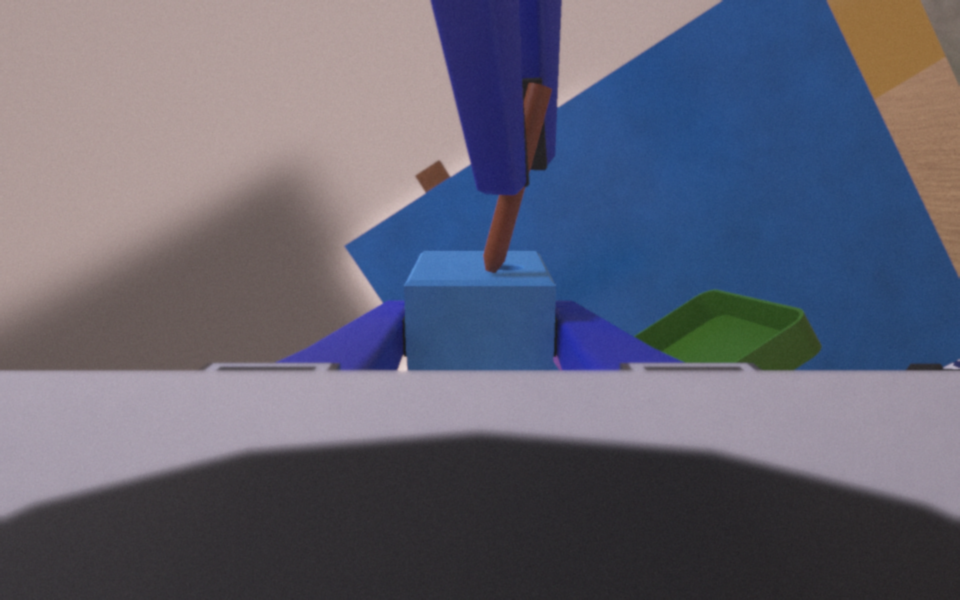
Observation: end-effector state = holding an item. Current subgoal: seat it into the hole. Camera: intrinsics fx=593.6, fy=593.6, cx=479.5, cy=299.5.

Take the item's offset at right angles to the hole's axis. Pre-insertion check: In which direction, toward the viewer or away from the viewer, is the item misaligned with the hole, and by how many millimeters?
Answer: Toward the viewer, 8.0 mm
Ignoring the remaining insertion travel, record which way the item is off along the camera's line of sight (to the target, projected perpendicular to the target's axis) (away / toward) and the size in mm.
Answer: Toward, 8.0 mm
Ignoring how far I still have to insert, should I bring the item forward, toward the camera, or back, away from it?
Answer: I should bring it back.
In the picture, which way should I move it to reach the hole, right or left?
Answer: right
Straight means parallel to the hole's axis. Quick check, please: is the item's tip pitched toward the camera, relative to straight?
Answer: Yes
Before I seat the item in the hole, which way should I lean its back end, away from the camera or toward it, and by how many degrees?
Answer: Toward the camera, by 3 degrees.
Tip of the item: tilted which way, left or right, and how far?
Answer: 15° to the left
